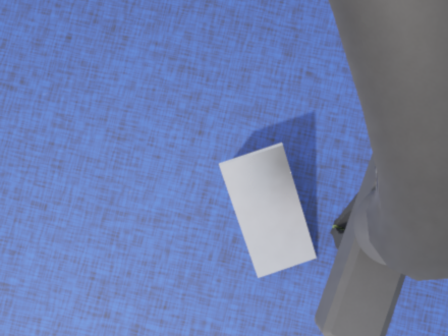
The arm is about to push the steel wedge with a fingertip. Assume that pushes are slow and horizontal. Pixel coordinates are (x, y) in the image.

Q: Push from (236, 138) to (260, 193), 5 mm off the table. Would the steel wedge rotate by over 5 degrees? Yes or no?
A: No
